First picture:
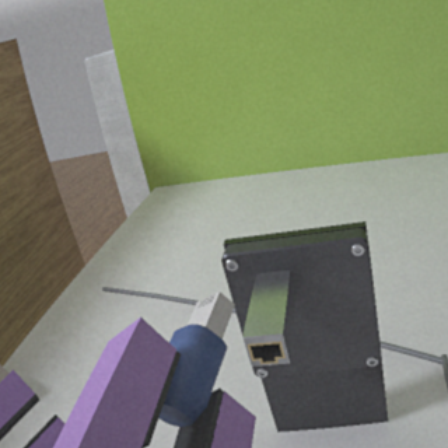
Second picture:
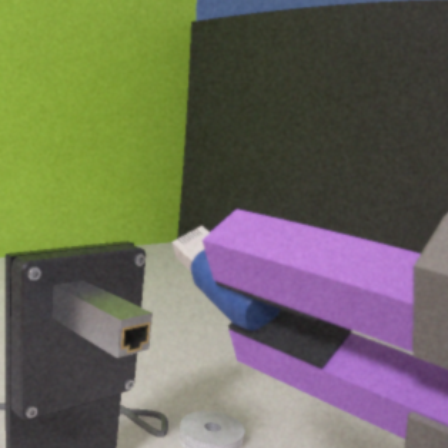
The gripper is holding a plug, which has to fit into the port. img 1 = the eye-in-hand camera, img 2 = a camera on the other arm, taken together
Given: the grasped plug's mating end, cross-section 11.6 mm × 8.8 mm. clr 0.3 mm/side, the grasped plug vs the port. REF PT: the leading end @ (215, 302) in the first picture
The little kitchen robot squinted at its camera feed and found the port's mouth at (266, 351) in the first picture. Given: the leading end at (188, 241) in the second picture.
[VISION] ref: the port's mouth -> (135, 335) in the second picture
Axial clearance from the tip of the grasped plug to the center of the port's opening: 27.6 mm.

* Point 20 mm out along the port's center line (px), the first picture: (261, 385)
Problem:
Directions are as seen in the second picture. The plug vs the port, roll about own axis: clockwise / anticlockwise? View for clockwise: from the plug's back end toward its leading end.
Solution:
Anticlockwise
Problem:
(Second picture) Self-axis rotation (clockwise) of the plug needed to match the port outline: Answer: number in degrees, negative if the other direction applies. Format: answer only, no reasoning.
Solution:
30
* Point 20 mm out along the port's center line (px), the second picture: (170, 353)
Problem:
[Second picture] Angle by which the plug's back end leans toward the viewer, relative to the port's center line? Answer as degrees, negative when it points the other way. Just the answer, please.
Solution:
5
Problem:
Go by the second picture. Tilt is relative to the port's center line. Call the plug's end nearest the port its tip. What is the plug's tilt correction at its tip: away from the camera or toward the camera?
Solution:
The tip needs 5° toward the camera.
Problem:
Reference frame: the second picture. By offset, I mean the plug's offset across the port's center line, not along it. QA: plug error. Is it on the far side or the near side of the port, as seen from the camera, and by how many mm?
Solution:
Near side, 22.3 mm
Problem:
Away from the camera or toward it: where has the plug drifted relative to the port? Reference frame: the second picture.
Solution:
Toward it
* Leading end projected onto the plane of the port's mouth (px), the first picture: (230, 259)
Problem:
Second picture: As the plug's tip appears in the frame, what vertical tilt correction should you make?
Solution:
Tip tilted down
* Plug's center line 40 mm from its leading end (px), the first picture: (172, 410)
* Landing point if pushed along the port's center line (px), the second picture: (135, 225)
